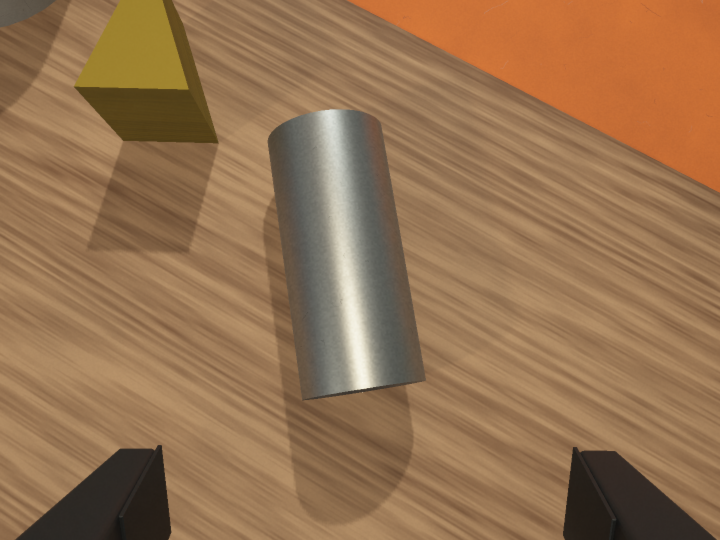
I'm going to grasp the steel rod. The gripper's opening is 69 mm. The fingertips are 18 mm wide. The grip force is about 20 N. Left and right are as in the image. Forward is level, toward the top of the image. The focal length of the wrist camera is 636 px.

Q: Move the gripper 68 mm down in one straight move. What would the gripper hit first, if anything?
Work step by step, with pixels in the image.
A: Path of the gripper's tip: (366, 490) to (366, 459)
Height above the table: 119 mm to 51 mm
Nothing is in the way.
Answer: Nothing
